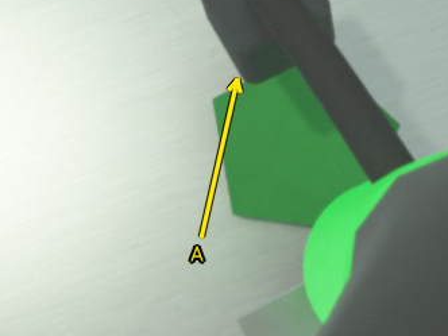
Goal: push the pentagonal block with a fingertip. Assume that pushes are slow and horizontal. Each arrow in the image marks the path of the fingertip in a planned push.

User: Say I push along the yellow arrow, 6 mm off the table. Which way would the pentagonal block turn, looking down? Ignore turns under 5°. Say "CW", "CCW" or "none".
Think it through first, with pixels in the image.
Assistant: The push goes from (201, 236) to (237, 79).
In the image, it goes mostly up.
The center of mass is at (300, 143).
The push's line passes left of the center of mass.
Pushing up, left of the center of mass, turns it clockwise.
Answer: CW
